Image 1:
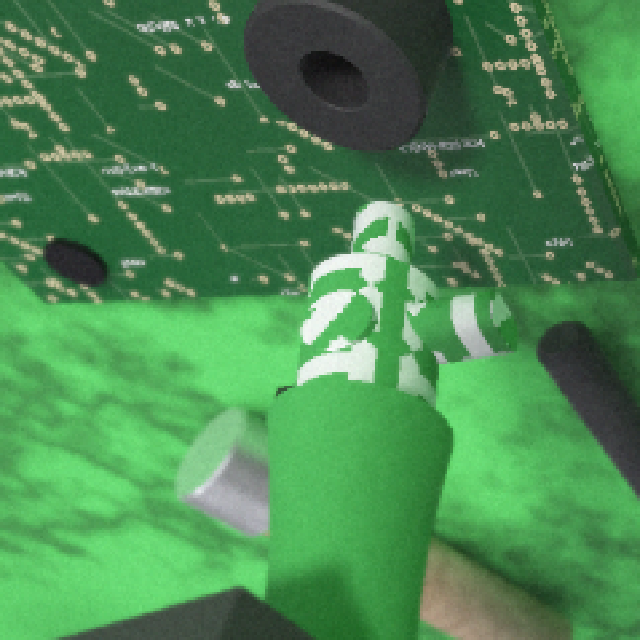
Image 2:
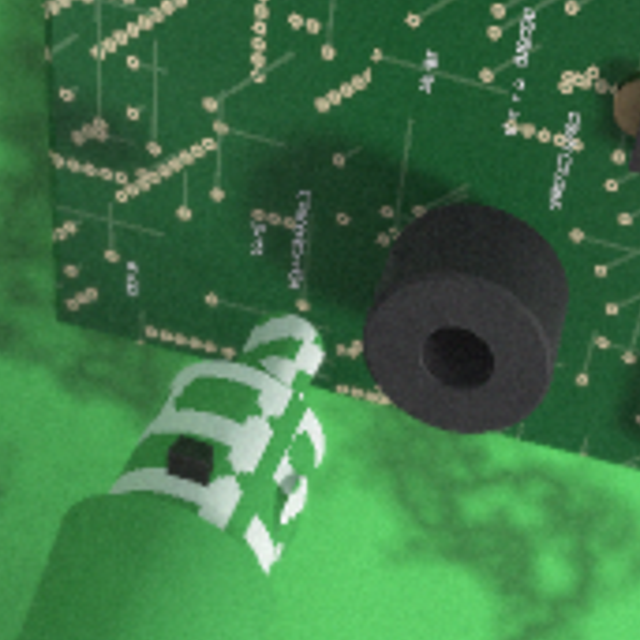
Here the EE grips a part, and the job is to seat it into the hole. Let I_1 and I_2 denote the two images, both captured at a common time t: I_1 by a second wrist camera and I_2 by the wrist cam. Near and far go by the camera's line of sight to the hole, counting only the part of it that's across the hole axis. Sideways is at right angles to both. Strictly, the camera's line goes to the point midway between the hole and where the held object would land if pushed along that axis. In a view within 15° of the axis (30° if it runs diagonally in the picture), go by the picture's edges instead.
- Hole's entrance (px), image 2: (456, 359)

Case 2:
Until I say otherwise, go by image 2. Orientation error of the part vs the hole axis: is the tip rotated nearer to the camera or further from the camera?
Nearer

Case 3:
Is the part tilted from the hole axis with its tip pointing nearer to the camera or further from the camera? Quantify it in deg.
Nearer, 10 degrees
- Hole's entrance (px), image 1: (334, 82)
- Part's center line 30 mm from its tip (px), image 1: (354, 513)
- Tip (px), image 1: (386, 220)

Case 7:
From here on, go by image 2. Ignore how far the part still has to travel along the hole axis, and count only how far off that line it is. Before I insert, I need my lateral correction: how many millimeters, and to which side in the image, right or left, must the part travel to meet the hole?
11.4 mm, right
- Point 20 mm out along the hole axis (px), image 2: (404, 537)
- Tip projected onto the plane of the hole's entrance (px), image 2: (301, 313)
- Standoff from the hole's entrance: 0.32 cm
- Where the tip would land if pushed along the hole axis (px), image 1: (395, 195)
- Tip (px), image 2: (291, 338)
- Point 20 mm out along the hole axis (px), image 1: (254, 259)
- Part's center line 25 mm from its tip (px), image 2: (152, 604)
